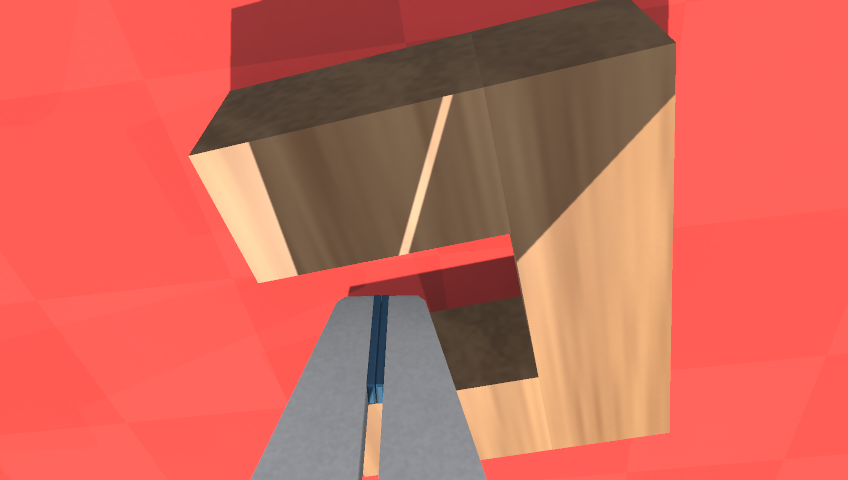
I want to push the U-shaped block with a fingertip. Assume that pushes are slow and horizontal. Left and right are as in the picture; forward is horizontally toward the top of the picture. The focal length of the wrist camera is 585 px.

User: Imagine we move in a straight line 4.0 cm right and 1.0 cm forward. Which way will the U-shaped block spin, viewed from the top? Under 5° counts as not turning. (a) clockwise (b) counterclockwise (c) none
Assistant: c

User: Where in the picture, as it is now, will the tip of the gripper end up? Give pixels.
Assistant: (641, 254)

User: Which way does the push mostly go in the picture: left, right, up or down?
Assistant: right

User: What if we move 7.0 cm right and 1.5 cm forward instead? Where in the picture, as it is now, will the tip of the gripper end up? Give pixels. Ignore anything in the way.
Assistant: (846, 228)

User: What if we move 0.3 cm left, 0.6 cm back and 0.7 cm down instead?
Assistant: (368, 302)

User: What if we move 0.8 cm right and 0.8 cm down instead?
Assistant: (429, 272)

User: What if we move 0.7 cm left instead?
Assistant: (341, 303)

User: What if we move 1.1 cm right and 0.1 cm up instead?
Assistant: (451, 308)

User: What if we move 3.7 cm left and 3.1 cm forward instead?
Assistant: (91, 132)
